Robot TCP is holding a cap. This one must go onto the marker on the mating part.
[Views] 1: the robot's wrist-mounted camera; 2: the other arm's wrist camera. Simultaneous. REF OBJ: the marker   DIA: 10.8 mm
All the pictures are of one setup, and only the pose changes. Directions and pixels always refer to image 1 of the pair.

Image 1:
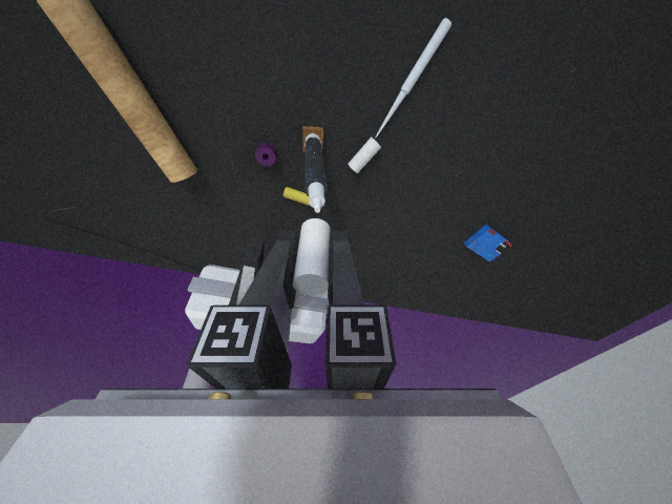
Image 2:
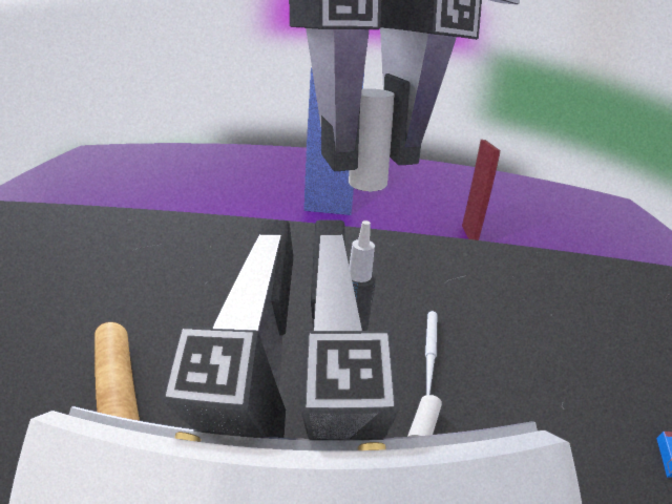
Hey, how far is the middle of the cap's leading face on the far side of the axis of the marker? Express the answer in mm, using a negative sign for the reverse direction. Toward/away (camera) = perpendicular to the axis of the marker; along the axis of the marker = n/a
0.9

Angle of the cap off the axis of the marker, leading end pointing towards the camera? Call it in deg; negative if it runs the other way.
5.4

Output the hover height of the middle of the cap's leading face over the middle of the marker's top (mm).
18.0

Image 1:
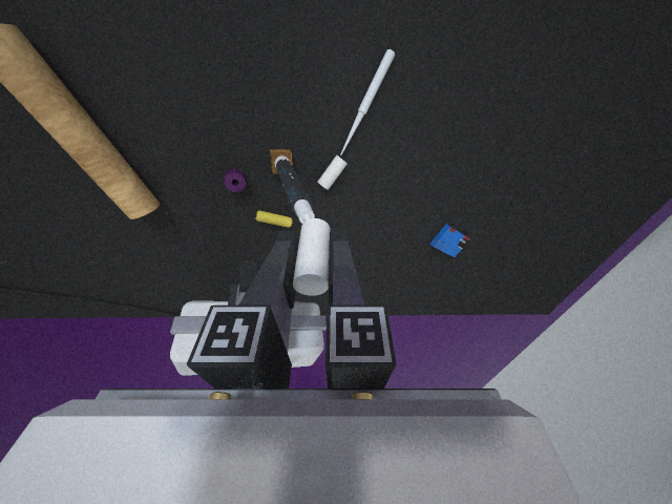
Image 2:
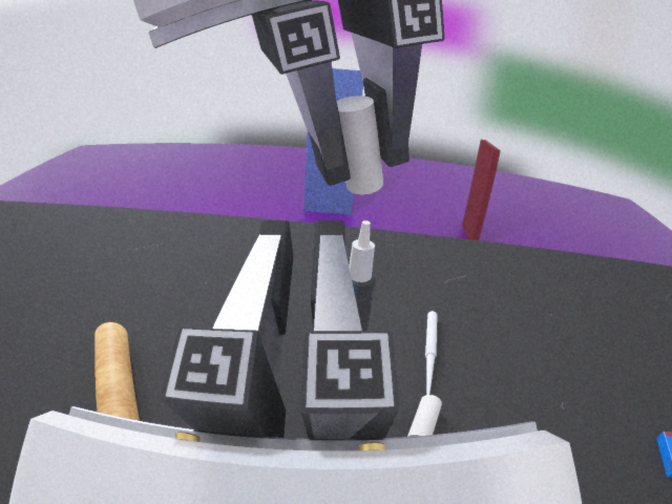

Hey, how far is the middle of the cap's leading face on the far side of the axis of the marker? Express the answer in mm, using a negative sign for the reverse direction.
-5.5

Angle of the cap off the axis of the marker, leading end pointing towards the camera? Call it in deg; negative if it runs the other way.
4.5

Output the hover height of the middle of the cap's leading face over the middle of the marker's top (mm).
15.0

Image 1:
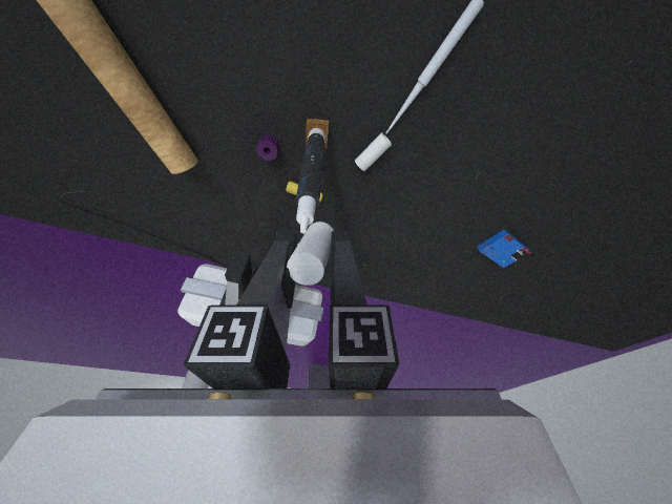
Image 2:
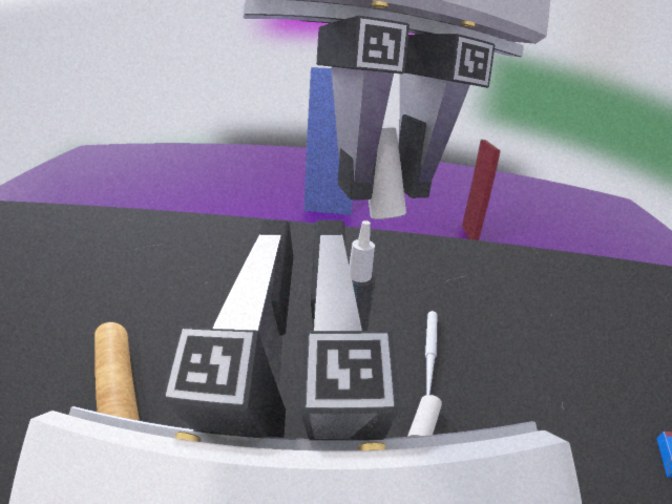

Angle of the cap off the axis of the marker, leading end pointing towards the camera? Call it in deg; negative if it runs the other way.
-18.1

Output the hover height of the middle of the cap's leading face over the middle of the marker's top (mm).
2.9

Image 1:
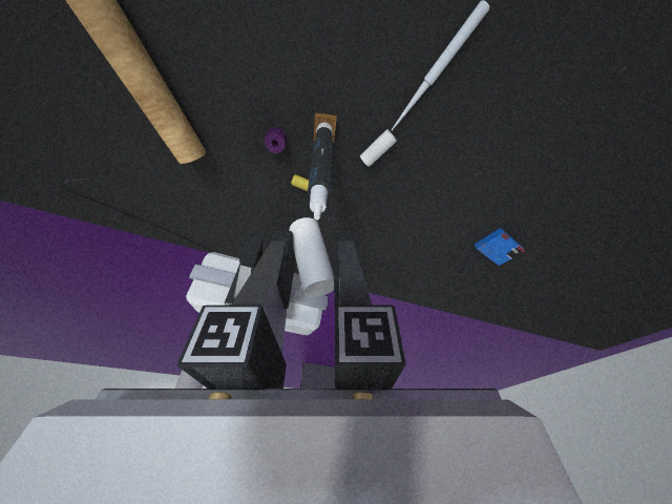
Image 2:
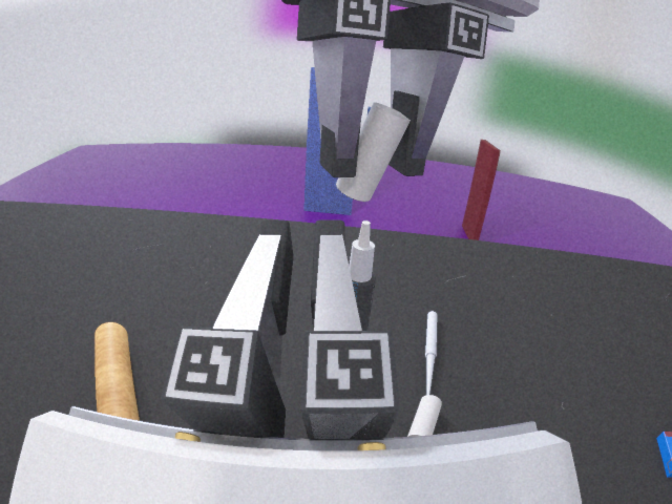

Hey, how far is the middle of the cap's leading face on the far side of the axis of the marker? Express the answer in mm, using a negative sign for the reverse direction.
-2.4

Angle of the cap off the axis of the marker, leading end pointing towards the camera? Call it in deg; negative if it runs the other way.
7.4

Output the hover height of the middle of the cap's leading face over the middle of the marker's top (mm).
13.0

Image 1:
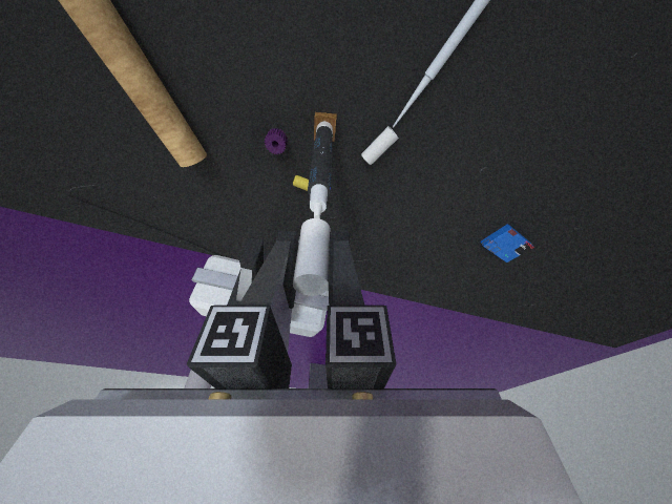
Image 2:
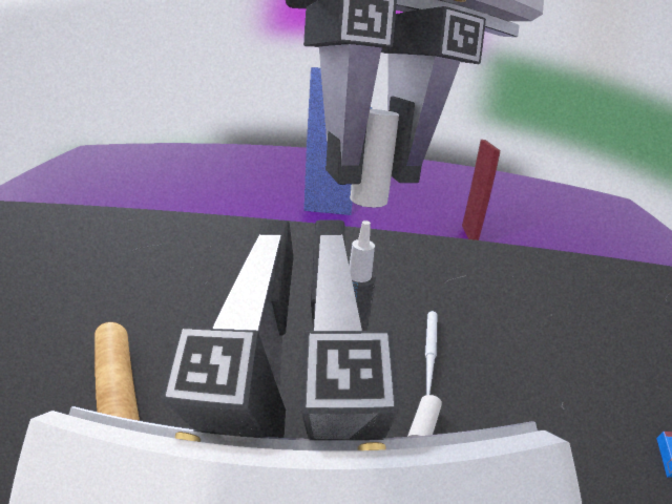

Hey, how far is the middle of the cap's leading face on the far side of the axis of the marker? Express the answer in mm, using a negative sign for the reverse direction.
0.0

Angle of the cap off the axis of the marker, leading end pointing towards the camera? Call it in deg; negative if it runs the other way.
0.0

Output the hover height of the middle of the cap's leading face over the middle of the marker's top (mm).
10.1
